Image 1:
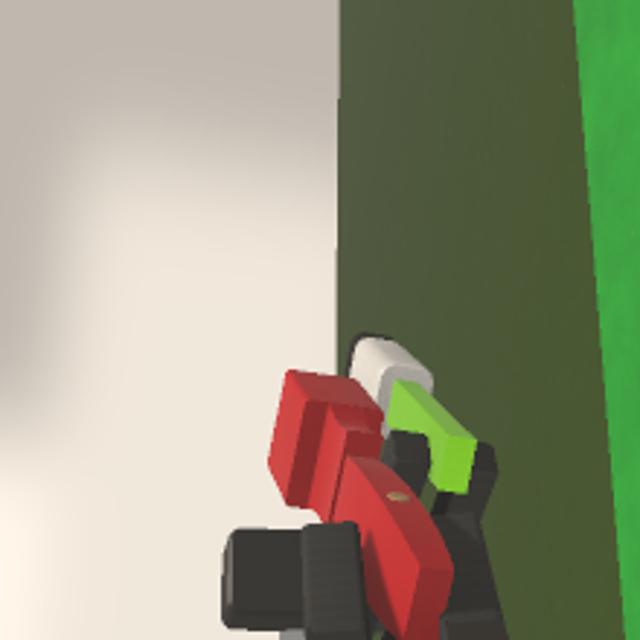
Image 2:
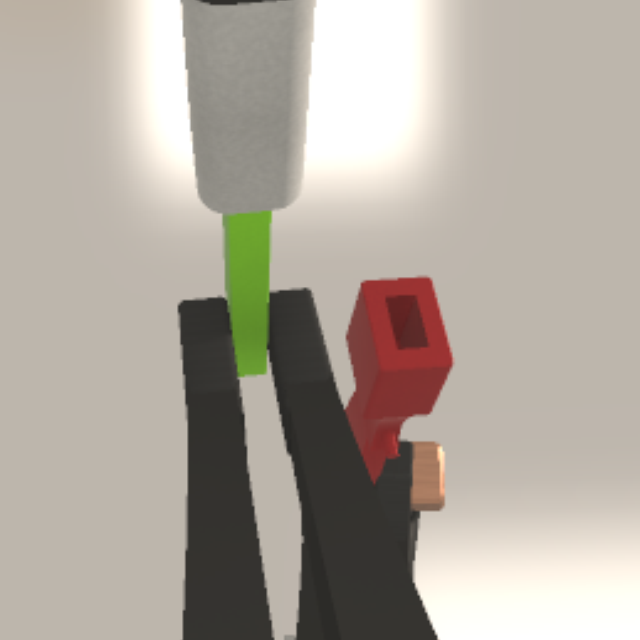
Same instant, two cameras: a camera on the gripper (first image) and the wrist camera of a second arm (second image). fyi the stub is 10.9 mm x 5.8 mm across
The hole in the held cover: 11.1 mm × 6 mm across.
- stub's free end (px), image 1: x=457, y=464
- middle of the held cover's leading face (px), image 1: x=312, y=423
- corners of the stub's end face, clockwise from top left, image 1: x=448, y=435, x=477, y=439, x=466, y=493, x=437, y=489
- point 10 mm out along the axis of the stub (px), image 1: x=468, y=477
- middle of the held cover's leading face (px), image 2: x=406, y=321
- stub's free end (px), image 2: x=246, y=346
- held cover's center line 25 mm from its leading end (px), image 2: x=383, y=384
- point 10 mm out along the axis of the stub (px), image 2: x=246, y=369
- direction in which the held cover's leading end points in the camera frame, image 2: [0.05, -0.63, -0.77]
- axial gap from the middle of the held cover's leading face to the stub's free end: 9 mm
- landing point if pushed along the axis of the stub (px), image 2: x=412, y=300
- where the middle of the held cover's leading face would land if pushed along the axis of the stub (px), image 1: x=307, y=413
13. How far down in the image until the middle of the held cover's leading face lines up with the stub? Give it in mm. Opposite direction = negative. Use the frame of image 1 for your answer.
11
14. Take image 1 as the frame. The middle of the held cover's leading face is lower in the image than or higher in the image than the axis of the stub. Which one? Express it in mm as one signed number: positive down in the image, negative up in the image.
-11
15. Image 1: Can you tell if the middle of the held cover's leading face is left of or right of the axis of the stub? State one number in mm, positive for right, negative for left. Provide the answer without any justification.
-29
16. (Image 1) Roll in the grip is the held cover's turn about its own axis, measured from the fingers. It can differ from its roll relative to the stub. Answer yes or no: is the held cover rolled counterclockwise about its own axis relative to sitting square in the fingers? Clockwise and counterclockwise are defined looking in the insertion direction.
no
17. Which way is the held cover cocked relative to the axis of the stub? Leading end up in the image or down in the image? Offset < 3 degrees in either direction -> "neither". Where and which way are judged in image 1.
up
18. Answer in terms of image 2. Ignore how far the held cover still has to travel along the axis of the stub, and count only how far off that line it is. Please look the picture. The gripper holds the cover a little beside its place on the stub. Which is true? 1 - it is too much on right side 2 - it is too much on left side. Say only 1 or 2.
1
